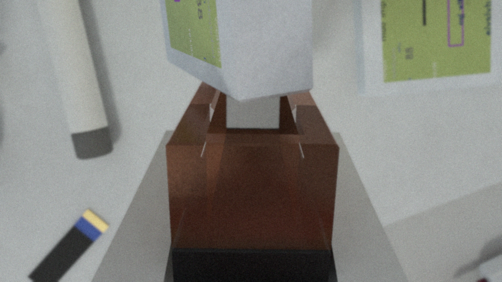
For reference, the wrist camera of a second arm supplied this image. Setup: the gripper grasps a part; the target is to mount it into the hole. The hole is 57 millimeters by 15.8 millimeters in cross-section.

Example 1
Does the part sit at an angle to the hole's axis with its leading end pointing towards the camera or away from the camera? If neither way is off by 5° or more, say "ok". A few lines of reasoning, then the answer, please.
If it were straight, the part would be seen about 79° from end-on
It's seen about 80° from end-on
Its back end leans 80 - 79 = 1° away from the camera, so its leading end points towards the camera
Answer: ok
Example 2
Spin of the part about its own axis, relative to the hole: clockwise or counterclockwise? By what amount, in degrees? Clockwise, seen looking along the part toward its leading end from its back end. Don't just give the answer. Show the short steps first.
Across its leading end, its midline runs from (197, 78) to (250, 70)
Matched to the hole, that would run from (196, 76) to (252, 72)
So it's rolled about 23° counterclockwise
Answer: Counterclockwise, 23°
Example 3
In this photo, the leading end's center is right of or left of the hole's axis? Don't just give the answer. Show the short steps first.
Leading end at (224, 74), hole at (253, 93)
Gap along the axis ≈ 4.2 mm
Pushed straight in, it lands at (224, 92)
Its miss has a component of 28.8 px left
Scale that way ≈ 4.36 px/mm
Offset = 28.8 / 4.36 = 6.6 mm
Answer: Left
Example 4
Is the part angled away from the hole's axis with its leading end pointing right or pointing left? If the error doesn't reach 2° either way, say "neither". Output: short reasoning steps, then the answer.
Leading end at (224, 74)
10 mm back along its center line: (220, 29)
If it were straight, that would be at (223, 29)
The difference has a component of 3.5 px left
At about 4.57 px/mm, that's 3.5 / 4.57 = 0.8 mm
Its back end leans asin(0.8 / 10) = 5° that way, so its leading end points right
Answer: Right
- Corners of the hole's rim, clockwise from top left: (226, 70), (280, 71), (299, 133), (205, 132)
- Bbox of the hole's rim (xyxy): [205, 70, 299, 133]
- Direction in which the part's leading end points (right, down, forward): [0.07, 0.94, 0.33]
